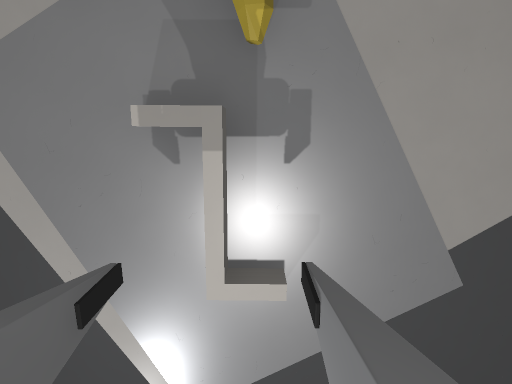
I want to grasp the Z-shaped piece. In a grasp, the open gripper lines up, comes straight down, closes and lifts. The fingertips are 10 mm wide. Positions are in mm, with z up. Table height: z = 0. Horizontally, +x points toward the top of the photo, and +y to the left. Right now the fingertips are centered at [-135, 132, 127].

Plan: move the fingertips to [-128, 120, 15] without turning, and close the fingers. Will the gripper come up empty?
No.

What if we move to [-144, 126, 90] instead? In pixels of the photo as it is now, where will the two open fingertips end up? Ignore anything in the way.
[161, 258] and [301, 257]

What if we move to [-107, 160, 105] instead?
[84, 204] and [244, 203]

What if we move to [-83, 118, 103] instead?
[162, 159] and [325, 158]

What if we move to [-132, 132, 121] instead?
[127, 261] and [299, 260]

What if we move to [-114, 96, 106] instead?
[205, 218] and [365, 217]

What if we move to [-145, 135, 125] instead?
[121, 290] and [295, 289]

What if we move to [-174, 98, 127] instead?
[198, 345] and [367, 344]

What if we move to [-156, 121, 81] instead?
[175, 269] and [307, 268]
